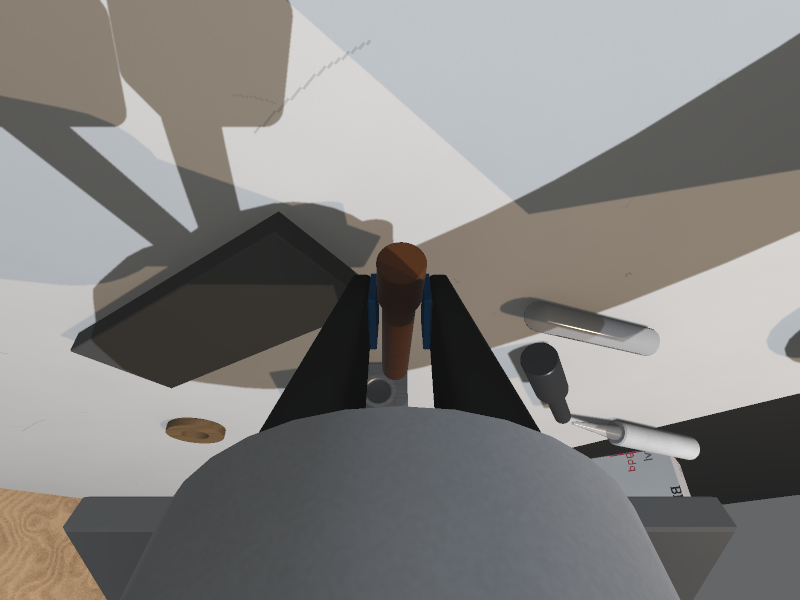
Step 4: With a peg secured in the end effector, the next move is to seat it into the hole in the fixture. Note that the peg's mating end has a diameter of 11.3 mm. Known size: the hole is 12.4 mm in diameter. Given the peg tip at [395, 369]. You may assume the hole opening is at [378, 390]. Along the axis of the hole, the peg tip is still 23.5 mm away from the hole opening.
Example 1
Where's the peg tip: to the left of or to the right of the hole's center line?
Right
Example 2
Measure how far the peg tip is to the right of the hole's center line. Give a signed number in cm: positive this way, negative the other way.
0.8
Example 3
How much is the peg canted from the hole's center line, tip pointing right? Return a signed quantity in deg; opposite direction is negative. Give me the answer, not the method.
-1
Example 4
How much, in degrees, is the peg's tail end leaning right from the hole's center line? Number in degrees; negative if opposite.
1
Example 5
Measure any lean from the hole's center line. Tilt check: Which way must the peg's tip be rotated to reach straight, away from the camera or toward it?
The tip must be rotated 5° toward the camera.
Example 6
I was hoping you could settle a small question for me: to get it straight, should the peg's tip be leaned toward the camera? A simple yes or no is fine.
Yes
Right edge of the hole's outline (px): [391, 389]
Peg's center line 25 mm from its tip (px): [396, 346]
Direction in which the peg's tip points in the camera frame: [-0.03, 0.49, 0.87]
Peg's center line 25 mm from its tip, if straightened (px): [394, 341]
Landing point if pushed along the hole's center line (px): [395, 390]
